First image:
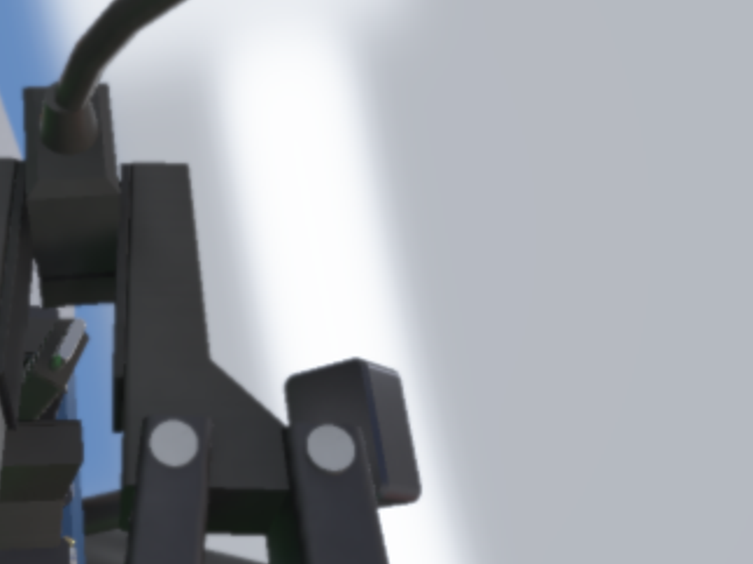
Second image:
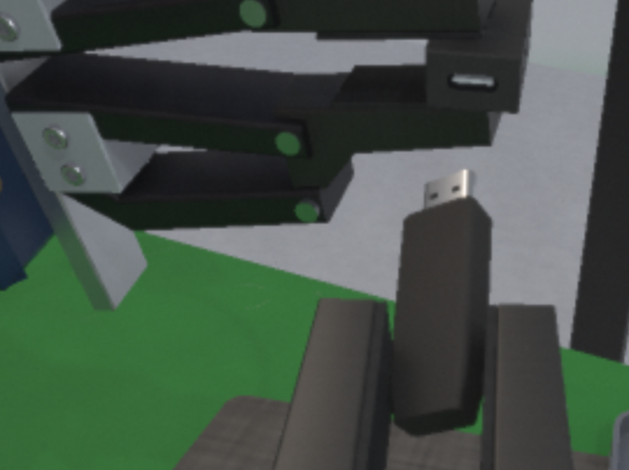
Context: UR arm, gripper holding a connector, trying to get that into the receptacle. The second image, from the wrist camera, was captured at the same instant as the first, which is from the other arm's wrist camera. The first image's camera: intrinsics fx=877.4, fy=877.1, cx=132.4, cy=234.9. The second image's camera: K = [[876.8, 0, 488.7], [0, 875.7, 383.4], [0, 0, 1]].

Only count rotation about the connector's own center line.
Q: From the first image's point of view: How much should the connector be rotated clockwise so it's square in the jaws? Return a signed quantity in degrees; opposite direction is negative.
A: -28
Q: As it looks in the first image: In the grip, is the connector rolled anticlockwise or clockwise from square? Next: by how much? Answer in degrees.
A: Clockwise, 28 degrees
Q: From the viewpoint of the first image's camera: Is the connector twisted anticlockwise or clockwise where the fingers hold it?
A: Clockwise
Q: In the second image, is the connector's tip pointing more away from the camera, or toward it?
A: Away
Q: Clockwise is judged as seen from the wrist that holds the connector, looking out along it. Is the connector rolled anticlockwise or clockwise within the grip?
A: Anticlockwise
